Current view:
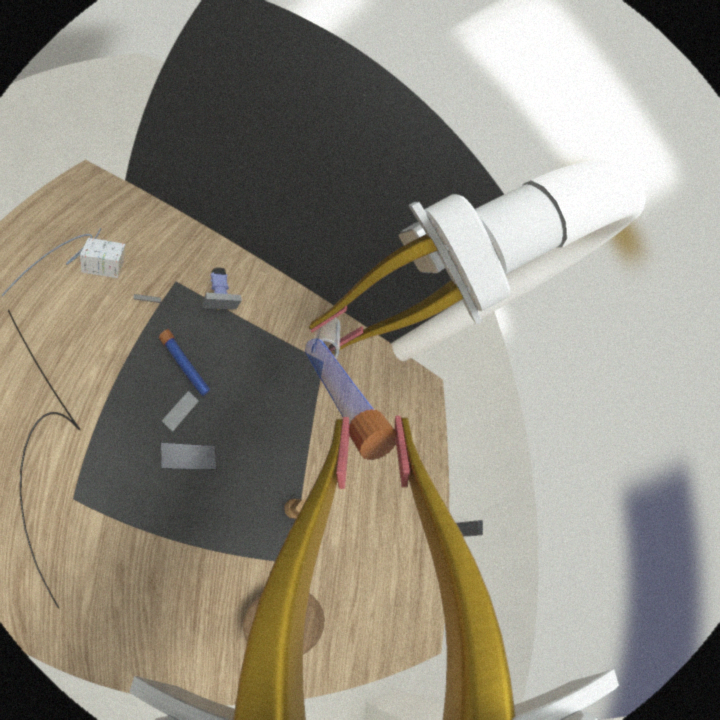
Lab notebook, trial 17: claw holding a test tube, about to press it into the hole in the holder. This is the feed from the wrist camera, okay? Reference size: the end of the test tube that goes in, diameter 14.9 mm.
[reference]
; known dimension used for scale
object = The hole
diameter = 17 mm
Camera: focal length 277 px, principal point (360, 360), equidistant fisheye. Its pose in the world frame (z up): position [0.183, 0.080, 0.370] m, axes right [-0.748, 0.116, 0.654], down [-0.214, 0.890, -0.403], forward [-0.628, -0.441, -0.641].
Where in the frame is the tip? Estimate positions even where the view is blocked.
(314, 347)
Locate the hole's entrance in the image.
(325, 351)
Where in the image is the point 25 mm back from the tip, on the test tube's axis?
(324, 363)
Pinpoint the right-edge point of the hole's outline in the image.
(336, 353)
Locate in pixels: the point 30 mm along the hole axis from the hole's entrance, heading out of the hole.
(322, 373)
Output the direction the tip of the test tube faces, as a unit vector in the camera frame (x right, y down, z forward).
[-0.40, -0.45, 0.80]
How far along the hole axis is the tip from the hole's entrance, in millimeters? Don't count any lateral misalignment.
4 mm
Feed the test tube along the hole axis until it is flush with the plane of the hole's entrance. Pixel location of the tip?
(315, 344)
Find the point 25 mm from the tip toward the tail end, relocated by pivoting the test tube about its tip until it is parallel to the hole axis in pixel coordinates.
(310, 365)
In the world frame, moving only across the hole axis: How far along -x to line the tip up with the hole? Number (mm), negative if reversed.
+8
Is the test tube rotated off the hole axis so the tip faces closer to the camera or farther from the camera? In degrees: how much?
6 degrees farther
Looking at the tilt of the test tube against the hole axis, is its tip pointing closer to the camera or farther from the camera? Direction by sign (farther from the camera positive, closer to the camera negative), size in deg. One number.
+6
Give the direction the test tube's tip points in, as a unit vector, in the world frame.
[-0.10, -0.80, -0.60]
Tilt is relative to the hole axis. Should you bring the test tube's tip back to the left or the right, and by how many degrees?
The right, 21°
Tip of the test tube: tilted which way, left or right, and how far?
21° to the left
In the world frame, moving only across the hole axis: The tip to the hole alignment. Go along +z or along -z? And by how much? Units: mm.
1 mm +z
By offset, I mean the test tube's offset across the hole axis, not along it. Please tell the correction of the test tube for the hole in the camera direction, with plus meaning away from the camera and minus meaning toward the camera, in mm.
+4 mm
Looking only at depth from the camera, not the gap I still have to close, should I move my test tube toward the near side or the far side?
Toward the far side.
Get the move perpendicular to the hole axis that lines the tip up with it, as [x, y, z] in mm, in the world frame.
[-8.3, 3.6, 0.8]
